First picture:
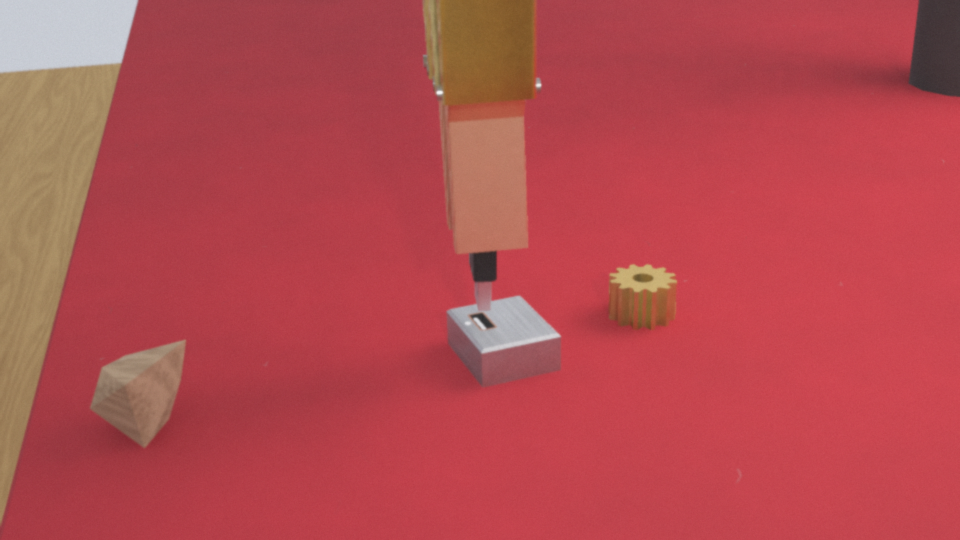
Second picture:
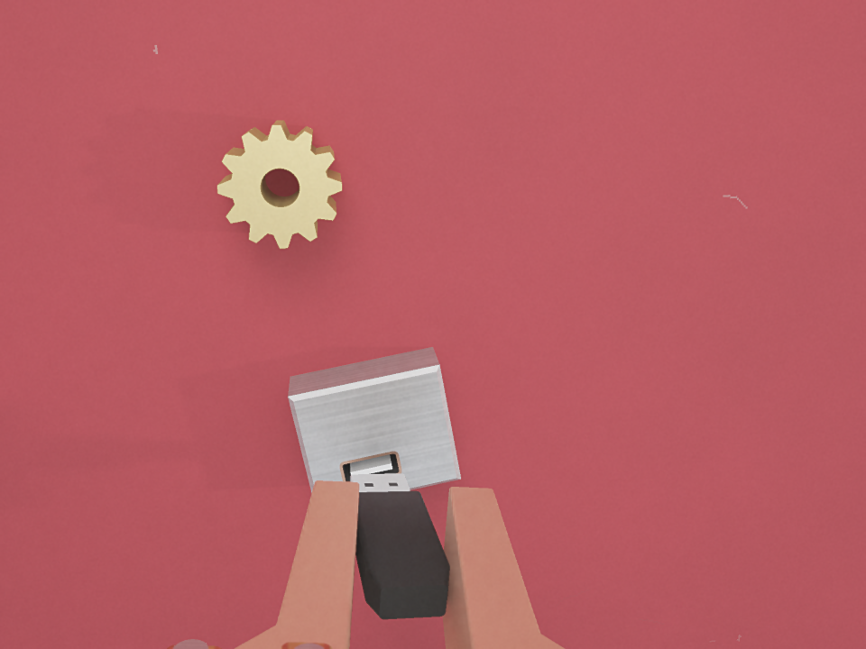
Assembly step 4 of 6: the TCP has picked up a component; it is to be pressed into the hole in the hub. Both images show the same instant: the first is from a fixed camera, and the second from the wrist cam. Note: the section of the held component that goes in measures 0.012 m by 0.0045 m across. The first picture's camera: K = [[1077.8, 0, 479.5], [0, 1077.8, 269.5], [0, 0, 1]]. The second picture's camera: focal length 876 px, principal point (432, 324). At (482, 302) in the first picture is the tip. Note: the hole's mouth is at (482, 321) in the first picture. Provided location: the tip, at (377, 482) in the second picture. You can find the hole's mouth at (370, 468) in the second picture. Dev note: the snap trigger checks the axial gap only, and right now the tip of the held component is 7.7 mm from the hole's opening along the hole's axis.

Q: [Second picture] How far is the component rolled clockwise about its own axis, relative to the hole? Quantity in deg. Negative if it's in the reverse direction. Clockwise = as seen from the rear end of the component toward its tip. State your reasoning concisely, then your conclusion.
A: Across its tip, its midline runs from (350, 483) to (403, 482)
Matched to the hole, that would run from (350, 489) to (403, 476)
So it's rolled about 15° clockwise
Final answer: 15
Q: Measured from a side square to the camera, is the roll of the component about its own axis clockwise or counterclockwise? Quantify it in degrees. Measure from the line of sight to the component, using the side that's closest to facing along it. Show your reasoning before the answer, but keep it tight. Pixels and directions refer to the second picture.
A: Across its tip, its midline runs from (350, 483) to (403, 482)
Square to the camera, that would run from (351, 491) to (402, 474)
So it's rolled about 19° clockwise
Final answer: Clockwise, 19 degrees
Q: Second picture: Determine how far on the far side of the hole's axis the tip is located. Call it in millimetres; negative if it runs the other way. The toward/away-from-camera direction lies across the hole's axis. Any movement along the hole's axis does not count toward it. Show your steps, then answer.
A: The second picture: tip at (377, 482), hole at (370, 468)
The first picture: tip at (482, 302), hole at (482, 321)
Let g be the gap along the axis, d the offset away from the second picture's camera, and s the offset to the right in the second picture
s ≈ 1.0 mm
In the second picture it looks 3.3 mm out along the axis: 0.44 g + 0.9 d - 0.01 s = 3.3
In the first picture it looks 6.5 mm out along the axis: 0.89 g - 0.12 d - 0.44 s = 6.5
Solving: g = 7.8 mm, d = -0.1 mm
Final answer: -0.1
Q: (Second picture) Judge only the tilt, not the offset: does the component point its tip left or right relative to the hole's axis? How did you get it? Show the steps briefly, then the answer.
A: Tip at (377, 482)
30 mm back along its center line: (398, 551)
If it were straight, that would be at (385, 554)
The difference has a component of 12.8 px right
At about 5.28 px/mm, that's 12.8 / 5.28 = 2.4 mm
Its rear end leans asin(2.4 / 30) = 5° that way, so its tip points left
Final answer: Left
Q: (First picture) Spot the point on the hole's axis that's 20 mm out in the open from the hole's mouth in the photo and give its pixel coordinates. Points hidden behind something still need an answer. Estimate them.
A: (480, 269)
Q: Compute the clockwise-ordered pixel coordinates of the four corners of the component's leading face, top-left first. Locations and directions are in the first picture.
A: (474, 294), (486, 293), (491, 310), (478, 311)
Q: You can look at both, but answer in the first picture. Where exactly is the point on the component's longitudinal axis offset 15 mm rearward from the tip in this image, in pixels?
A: (482, 264)
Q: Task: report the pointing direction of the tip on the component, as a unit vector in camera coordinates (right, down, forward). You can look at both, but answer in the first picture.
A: [0.00, 0.88, 0.48]
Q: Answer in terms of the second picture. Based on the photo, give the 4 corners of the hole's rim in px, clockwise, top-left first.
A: (341, 464), (395, 453), (399, 472), (346, 484)
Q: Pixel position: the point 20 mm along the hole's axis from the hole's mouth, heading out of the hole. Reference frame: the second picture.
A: (375, 510)
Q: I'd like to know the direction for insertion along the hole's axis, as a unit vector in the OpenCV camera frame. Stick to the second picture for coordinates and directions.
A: [-0.12, -0.28, 0.95]
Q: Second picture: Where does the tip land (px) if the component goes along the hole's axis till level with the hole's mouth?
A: (375, 467)
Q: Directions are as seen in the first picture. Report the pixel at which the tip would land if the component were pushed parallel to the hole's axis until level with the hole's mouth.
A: (483, 322)
